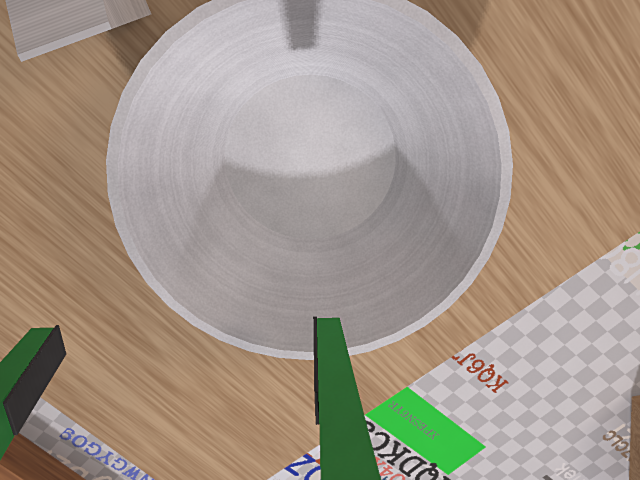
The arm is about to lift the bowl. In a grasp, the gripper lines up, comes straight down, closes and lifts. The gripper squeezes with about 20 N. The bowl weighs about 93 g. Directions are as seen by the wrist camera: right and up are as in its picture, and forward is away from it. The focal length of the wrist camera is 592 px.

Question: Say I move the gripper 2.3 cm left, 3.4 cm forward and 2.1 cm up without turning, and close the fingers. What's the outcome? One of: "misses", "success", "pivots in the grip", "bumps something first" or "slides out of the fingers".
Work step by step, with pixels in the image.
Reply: Open fingertips: [41, 264] and [252, 257]
Their height above the table: 2.3 cm
Way in: clear.
The fingers overlap it by 1.5 cm from their tips.
Width at the pads: 1.9 cm
Once gripped, the pads press on it about 30° from head-on.
Weight: about 93 g
Center of mass: [310, 173], 5.6 cm horizontally from the middle of where it's gripped
That's more twist than the pads can resist.
Answer: pivots in the grip

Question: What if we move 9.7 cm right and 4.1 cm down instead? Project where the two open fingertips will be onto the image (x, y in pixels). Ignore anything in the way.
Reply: [384, 474] and [634, 465]

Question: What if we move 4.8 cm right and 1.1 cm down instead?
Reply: [220, 375] and [470, 366]

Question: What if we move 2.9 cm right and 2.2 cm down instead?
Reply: [159, 413] and [410, 404]

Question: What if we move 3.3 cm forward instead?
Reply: [102, 324] and [313, 316]

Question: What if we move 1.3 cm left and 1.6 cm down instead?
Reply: [19, 391] and [270, 383]

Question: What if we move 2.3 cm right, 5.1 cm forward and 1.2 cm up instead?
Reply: [180, 286] and [375, 280]

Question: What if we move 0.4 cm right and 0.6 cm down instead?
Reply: [75, 359] and [325, 351]
